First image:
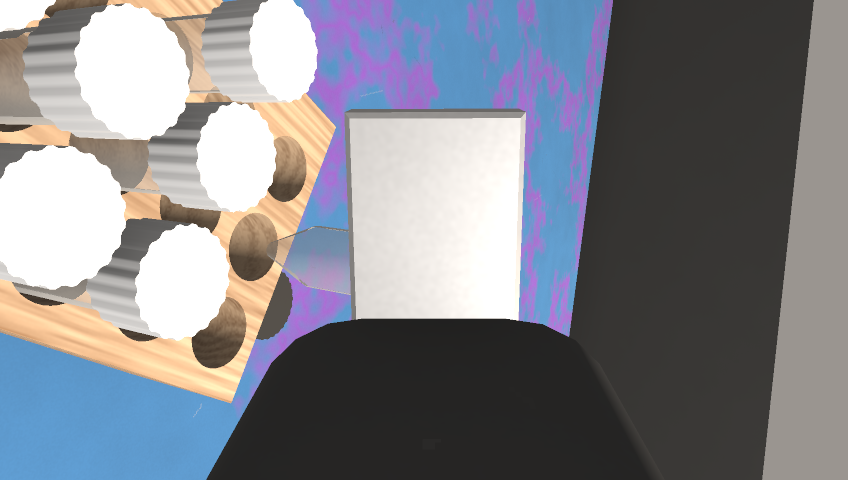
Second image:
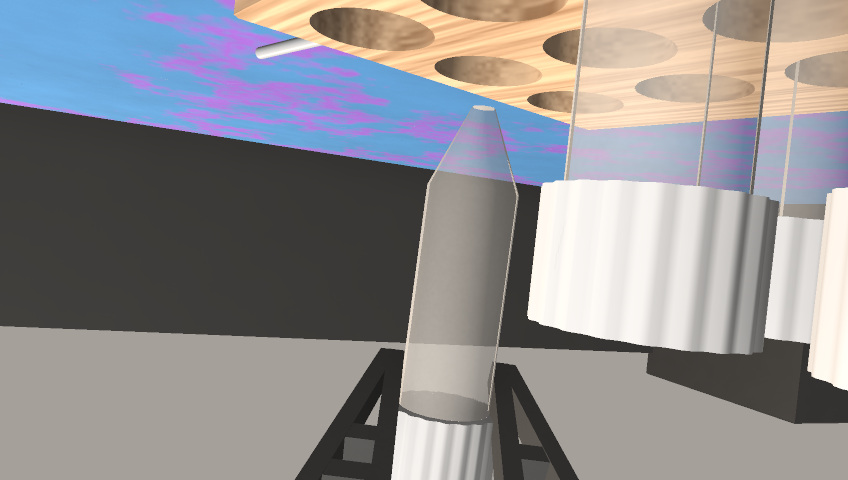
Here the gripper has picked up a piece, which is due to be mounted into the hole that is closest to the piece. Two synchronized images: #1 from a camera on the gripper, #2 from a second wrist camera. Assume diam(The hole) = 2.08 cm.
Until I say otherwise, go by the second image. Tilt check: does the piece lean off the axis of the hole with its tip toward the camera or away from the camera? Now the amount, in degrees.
toward, 1°
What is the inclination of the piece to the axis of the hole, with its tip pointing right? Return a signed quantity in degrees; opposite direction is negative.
+1
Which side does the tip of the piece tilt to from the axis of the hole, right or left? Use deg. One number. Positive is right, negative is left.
+1
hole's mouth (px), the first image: [254, 247]
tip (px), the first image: [271, 249]
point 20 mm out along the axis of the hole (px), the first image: [307, 254]
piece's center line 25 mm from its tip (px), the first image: [341, 260]
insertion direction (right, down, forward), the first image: [-0.88, -0.10, 0.47]
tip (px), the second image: [484, 108]
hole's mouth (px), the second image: [487, 72]
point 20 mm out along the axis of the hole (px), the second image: [476, 175]
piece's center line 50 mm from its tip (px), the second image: [449, 365]
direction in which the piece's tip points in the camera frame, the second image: [0.13, -0.99, -0.01]
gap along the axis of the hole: 7.0 mm
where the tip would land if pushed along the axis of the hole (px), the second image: [487, 71]
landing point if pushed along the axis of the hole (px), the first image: [253, 247]
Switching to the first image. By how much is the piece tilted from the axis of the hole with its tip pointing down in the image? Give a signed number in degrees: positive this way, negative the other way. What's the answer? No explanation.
-1
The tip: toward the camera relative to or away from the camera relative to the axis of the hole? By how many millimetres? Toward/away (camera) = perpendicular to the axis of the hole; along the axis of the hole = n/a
toward, 0.2 mm
